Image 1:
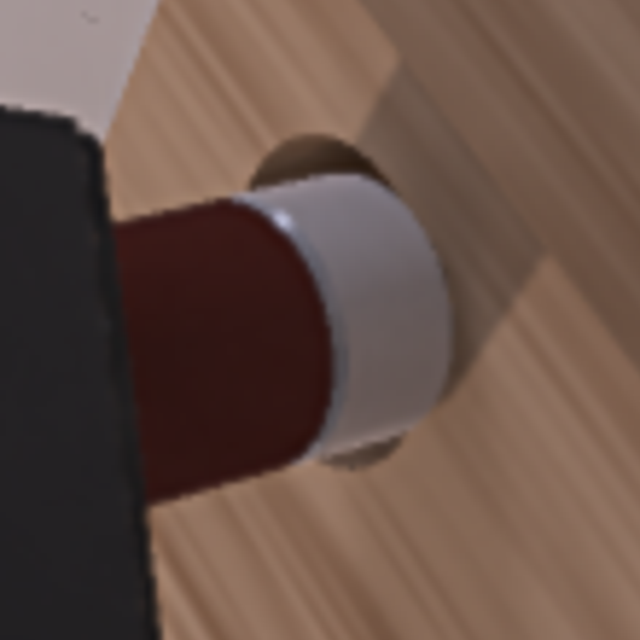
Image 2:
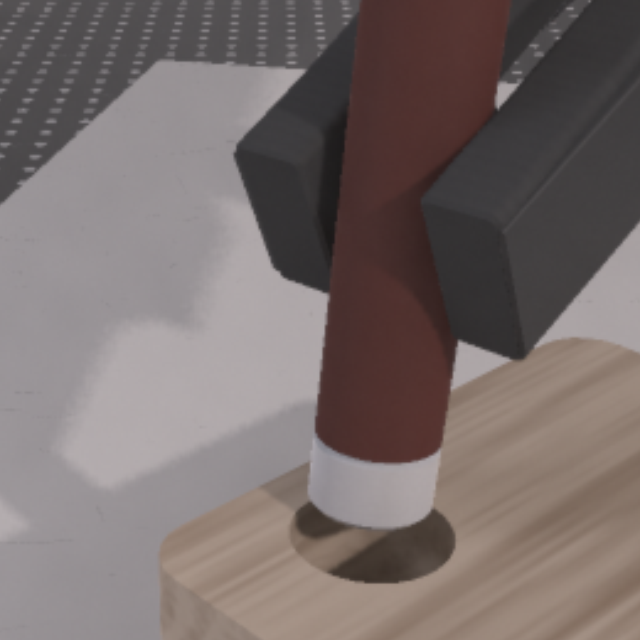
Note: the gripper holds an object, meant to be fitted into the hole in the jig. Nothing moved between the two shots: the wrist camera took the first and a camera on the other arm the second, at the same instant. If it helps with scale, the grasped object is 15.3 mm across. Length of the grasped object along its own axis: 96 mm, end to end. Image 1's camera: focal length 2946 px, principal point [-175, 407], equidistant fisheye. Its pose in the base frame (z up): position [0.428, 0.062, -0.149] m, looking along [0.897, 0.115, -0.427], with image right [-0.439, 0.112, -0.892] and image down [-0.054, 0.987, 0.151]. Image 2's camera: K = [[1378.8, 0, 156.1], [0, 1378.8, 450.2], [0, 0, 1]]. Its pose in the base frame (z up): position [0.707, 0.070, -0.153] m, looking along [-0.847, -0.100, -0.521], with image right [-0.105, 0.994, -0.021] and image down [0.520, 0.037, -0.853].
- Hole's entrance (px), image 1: [327, 302]
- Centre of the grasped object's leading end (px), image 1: [372, 302]
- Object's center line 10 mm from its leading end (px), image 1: [237, 337]
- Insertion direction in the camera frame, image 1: [0.89, -0.15, 0.43]
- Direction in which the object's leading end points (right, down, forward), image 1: [0.85, -0.21, 0.49]
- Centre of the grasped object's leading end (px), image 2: [369, 503]
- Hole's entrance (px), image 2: [371, 533]
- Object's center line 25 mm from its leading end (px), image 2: [393, 314]
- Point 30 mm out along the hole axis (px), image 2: [388, 307]
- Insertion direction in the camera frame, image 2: [0.02, 0.85, 0.52]
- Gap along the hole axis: 0.8 mm
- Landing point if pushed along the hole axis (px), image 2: [368, 508]
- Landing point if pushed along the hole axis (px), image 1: [383, 300]

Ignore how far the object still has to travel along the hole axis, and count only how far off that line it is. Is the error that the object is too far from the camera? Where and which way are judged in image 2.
Yes

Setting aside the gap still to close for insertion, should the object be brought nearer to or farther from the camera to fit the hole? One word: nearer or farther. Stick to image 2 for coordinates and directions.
nearer

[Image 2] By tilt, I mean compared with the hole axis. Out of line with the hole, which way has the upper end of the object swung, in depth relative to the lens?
Away from the lens

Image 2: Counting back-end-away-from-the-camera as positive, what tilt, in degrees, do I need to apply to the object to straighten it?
-4 degrees

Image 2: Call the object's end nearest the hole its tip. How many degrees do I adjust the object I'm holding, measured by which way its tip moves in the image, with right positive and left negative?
3°

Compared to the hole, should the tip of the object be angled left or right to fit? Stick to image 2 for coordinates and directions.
Right.

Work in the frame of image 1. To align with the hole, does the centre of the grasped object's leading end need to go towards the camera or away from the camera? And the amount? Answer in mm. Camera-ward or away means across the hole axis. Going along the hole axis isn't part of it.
5.5 mm away

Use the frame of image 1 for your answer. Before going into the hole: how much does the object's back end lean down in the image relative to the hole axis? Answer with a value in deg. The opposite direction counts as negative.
4

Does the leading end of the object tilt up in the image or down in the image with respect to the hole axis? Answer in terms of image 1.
Up
